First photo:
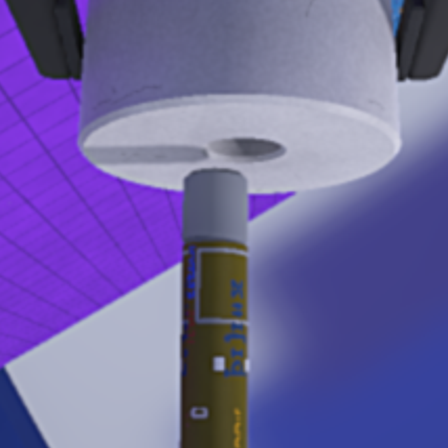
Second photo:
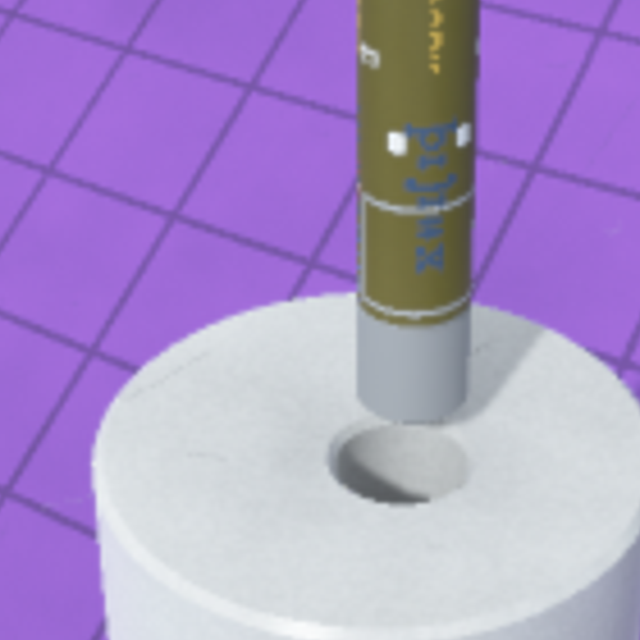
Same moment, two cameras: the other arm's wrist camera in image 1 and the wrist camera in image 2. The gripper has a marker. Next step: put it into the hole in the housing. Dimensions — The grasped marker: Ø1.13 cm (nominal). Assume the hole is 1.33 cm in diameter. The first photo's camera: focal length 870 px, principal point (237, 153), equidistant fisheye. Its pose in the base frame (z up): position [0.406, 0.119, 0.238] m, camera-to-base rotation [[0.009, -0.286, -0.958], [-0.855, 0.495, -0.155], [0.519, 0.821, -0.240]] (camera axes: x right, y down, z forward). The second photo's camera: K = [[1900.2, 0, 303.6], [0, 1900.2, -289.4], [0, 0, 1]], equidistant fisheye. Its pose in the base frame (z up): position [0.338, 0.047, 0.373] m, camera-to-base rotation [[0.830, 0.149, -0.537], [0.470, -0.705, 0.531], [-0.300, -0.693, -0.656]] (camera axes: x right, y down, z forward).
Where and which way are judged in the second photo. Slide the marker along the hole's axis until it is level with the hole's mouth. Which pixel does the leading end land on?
(411, 426)
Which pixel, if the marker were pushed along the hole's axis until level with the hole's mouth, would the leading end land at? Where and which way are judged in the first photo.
(215, 153)
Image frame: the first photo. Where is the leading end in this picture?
(215, 174)
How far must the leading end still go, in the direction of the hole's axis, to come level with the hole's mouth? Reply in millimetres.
4 mm
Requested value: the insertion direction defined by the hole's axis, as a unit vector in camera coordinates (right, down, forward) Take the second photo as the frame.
[0.01, 0.96, 0.28]
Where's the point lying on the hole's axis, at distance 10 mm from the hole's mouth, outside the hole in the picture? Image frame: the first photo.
(243, 207)
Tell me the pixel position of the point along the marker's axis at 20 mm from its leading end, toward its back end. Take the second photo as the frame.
(415, 232)
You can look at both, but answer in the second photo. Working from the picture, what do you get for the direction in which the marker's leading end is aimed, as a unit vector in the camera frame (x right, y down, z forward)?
[0.01, 0.96, 0.28]
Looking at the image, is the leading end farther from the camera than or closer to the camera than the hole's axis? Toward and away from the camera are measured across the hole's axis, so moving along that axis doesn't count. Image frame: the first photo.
farther
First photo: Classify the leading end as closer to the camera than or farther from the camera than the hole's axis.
farther
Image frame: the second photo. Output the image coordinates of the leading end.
(412, 397)
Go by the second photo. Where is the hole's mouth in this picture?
(401, 457)
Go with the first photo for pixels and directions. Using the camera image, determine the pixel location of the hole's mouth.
(243, 150)
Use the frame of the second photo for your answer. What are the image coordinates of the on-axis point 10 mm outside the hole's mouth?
(403, 378)
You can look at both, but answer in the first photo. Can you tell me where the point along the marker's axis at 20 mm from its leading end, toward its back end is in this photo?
(214, 289)
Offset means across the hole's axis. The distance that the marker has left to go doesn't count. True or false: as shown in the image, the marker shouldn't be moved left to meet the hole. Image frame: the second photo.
False
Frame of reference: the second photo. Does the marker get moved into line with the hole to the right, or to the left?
left
